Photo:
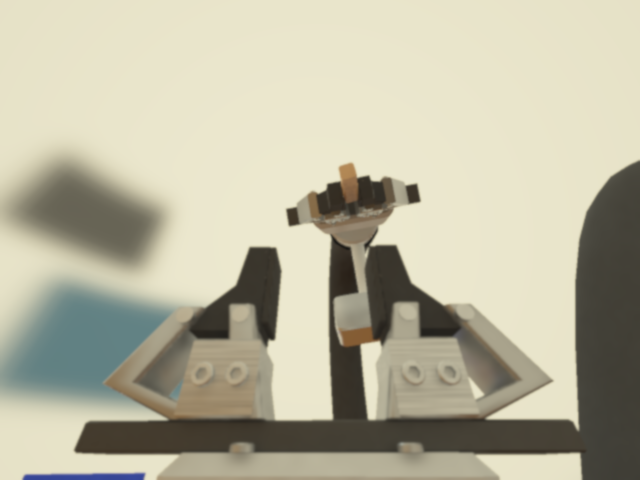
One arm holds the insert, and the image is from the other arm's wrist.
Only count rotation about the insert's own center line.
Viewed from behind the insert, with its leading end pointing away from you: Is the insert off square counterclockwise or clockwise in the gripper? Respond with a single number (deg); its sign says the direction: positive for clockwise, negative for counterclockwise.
5.7
